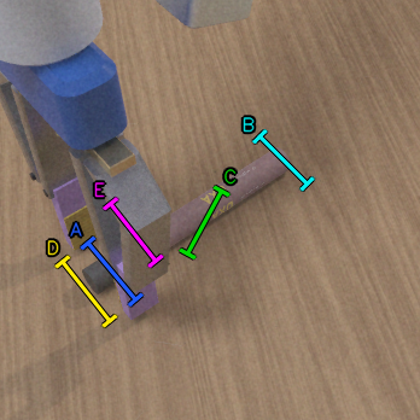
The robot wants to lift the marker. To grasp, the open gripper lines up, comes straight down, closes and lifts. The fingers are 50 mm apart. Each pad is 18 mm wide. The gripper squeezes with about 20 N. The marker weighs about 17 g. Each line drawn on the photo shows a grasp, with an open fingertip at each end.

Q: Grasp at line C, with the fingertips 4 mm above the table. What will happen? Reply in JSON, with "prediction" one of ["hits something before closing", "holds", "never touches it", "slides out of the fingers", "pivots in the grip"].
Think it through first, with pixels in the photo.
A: Open fingertips: (187, 253) and (221, 191)
Way in: a finger hits the marker at (232, 182).
Answer: {"prediction": "hits something before closing"}
